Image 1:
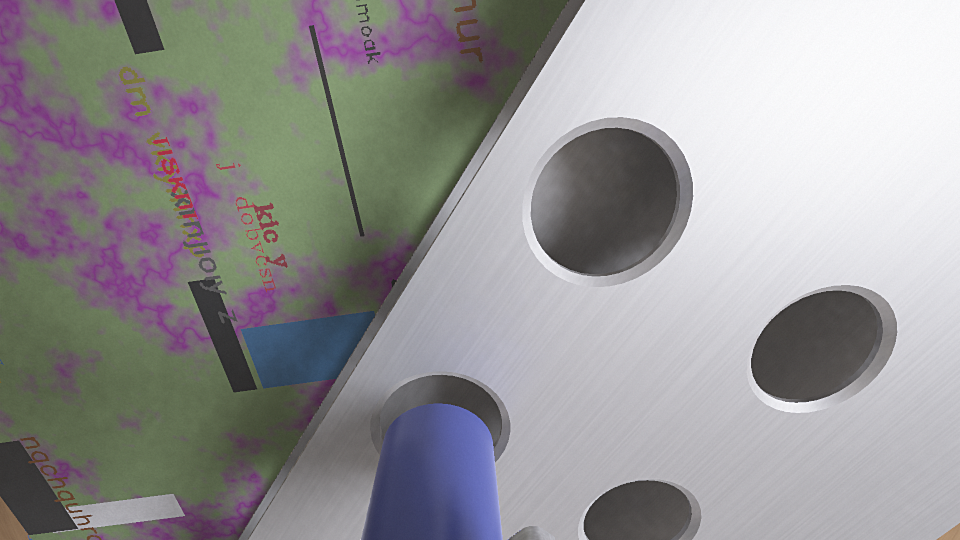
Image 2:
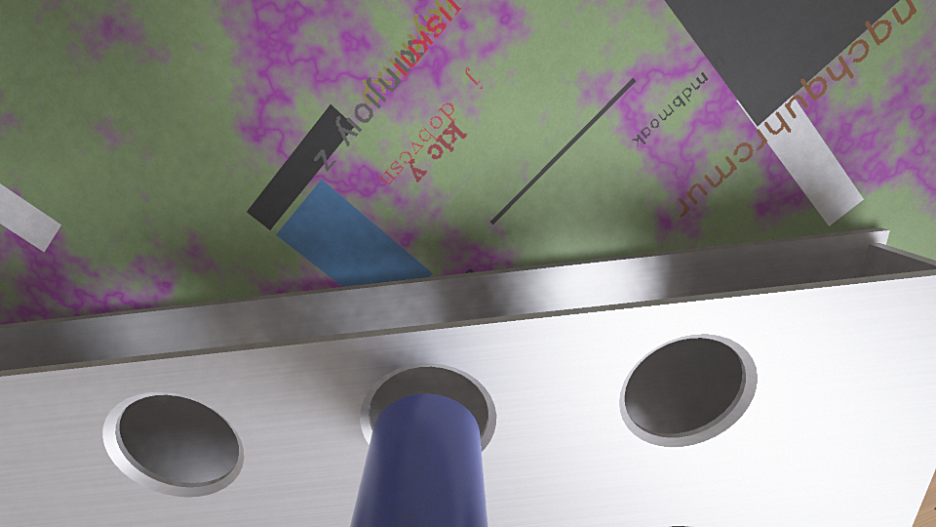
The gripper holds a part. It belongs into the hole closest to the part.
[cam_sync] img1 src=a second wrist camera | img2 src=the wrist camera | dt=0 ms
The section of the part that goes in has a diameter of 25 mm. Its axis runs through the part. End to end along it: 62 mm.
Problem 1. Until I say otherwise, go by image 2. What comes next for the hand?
It's lined up and straight, so slide it straight in.
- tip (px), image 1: (438,448)
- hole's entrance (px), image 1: (440,430)
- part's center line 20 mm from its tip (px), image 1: (433,529)
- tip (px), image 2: (426,437)
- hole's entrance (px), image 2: (428,421)
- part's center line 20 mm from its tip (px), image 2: (420,516)
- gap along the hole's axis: 5.7 mm
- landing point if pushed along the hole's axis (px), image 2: (427,420)
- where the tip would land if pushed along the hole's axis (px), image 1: (439,431)
